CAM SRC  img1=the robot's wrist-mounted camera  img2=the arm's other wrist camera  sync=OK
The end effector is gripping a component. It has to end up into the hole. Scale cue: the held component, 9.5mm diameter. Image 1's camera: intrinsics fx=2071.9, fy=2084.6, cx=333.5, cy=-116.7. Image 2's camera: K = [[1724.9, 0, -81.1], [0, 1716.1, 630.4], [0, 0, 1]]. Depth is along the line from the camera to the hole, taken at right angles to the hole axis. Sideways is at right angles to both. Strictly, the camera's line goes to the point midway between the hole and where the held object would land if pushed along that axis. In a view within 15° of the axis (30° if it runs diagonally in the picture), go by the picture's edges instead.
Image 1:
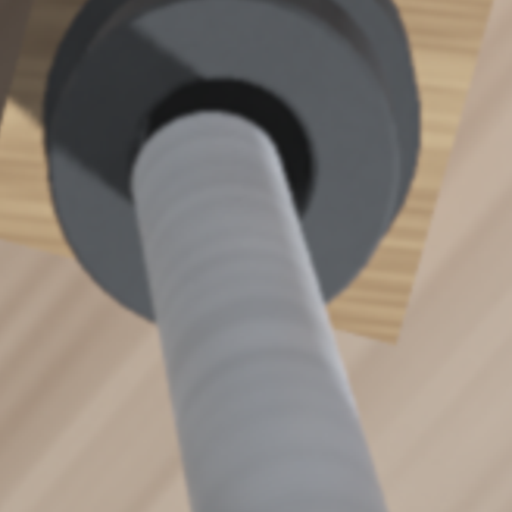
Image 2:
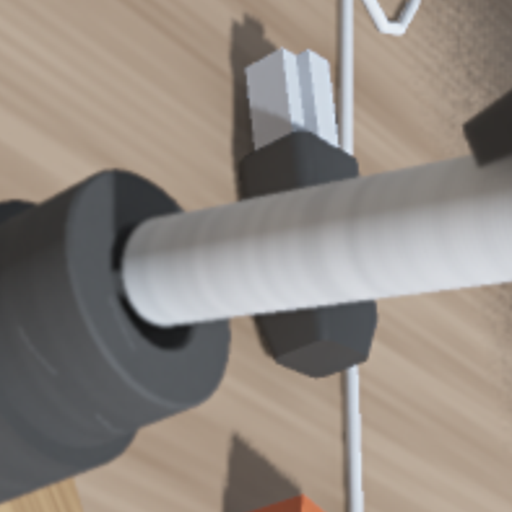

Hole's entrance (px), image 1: x=222, y=167
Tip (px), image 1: x=206, y=179
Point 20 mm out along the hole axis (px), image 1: x=203, y=253
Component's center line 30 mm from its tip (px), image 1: x=279, y=475
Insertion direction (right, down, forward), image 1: [0.00, -0.10, 0.99]
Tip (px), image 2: x=163, y=271
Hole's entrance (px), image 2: x=155, y=286
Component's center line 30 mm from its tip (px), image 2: x=433, y=227
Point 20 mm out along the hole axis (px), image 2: x=343, y=199
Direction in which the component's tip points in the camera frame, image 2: [-0.56, -0.06, 0.83]
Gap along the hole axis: 2 mm
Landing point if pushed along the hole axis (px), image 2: x=148, y=278
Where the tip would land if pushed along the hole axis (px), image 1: x=208, y=172
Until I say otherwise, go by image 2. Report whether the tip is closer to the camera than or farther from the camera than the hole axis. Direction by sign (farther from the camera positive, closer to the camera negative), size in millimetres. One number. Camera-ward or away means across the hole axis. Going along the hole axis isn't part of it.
0
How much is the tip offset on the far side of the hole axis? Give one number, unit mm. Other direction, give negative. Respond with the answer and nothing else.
0
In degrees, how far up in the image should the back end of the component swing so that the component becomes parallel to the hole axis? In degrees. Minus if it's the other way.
+11
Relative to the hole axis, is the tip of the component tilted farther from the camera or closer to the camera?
Farther
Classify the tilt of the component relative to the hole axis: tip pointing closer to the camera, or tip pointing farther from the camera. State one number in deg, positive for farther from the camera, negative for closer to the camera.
+16
